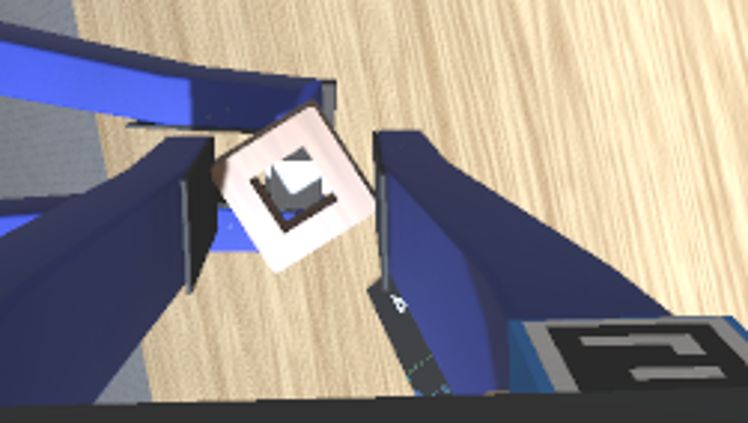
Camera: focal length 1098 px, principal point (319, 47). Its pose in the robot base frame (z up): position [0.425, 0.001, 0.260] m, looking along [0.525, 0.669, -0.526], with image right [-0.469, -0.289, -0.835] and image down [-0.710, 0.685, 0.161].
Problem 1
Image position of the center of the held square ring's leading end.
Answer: (295, 178)
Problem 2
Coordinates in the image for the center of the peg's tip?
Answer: (295, 184)
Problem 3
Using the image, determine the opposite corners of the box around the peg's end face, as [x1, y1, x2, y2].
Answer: [270, 160, 320, 209]
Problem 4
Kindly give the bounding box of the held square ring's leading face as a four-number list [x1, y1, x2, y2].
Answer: [212, 96, 378, 259]
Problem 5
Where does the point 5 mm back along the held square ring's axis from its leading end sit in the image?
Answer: (294, 185)
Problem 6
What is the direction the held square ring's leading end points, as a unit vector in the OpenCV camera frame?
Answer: [0.02, -0.11, 0.99]
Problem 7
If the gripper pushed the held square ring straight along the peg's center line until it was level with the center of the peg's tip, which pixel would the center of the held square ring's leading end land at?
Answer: (296, 176)
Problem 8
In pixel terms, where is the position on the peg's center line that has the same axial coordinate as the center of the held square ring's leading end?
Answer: (295, 187)
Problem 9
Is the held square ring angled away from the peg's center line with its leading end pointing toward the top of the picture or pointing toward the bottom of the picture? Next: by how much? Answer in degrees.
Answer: 0°
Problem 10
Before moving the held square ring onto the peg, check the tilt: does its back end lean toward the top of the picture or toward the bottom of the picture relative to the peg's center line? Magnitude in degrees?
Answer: 0°
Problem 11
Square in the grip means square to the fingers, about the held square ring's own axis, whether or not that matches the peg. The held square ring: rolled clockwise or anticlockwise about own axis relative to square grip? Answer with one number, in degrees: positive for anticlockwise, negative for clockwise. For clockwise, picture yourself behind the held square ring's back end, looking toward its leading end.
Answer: 31
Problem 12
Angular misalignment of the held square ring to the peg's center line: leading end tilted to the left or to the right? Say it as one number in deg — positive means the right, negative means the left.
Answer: 0
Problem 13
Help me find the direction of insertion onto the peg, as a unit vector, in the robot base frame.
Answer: [0.59, 0.58, -0.56]
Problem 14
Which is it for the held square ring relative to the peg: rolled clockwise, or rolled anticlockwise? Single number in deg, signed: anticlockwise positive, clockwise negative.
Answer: 33
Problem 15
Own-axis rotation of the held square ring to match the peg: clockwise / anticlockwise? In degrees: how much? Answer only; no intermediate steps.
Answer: clockwise, 33°
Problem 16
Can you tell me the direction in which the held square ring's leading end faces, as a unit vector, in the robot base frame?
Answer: [0.59, 0.58, -0.56]
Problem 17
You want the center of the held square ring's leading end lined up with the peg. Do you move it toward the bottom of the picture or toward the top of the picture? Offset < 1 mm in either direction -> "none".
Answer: down
